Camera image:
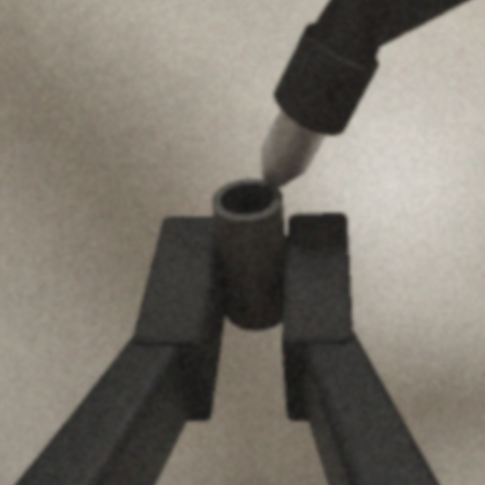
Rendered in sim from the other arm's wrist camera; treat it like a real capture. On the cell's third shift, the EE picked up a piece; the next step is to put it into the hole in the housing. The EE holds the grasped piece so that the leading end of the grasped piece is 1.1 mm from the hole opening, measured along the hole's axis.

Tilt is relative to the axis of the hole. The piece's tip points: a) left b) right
a
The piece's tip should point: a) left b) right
b
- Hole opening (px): (247,198)
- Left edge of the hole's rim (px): (219,201)
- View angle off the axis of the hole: 54.3°
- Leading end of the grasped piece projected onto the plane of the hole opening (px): (273,185)
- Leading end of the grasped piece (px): (273,179)
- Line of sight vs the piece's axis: 64.7°
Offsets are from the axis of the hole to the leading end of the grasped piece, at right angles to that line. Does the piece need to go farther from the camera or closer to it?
Closer to the camera, by 3 mm.
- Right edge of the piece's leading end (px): (284,184)
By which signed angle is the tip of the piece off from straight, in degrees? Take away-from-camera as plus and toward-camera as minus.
-4.8°
